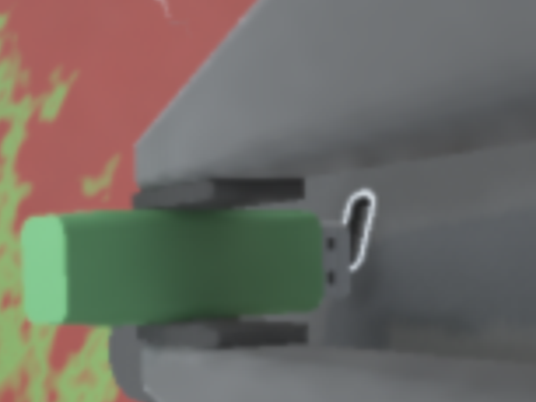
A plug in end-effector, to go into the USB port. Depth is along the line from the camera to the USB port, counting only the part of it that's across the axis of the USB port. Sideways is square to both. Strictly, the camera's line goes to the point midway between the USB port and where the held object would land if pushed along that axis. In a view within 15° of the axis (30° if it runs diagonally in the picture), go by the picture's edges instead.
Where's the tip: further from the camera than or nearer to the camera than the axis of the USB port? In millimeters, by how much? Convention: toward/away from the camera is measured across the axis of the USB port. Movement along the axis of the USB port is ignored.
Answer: 3 mm nearer
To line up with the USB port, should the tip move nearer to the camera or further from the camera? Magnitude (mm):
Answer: 3 mm further
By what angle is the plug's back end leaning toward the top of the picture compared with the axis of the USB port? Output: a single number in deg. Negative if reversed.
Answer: -20
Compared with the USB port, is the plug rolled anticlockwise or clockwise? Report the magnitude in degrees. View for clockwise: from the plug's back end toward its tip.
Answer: 0°
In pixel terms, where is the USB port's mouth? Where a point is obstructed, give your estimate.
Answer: (355, 231)
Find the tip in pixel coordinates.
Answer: (342, 260)
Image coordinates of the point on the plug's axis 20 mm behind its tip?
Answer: (208, 264)
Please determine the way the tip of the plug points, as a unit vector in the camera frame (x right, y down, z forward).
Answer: [0.76, -0.08, 0.65]
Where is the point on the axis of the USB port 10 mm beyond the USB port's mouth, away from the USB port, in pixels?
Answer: (299, 197)
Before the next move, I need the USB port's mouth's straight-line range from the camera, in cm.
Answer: 13.5 cm
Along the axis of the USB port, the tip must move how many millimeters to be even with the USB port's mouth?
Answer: 3 mm
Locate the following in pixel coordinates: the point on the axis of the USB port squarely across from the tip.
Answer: (340, 222)
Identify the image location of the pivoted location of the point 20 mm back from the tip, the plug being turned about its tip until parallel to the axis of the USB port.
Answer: (219, 190)
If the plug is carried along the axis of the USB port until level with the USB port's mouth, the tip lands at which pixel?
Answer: (358, 269)
